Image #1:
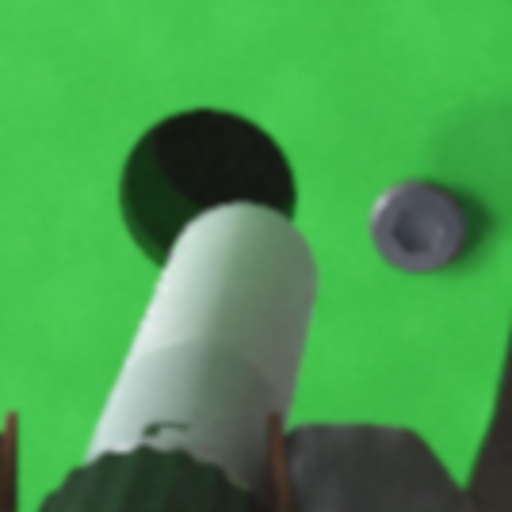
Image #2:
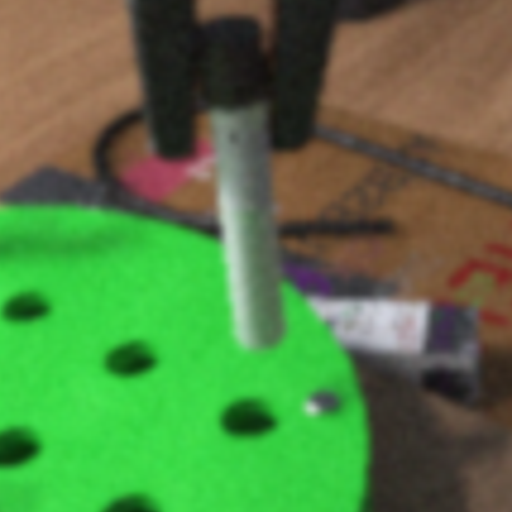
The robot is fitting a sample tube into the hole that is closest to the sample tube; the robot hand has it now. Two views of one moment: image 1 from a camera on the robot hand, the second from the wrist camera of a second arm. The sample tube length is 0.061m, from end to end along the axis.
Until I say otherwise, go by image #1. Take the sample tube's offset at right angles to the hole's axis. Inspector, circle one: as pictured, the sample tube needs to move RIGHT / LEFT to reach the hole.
Left
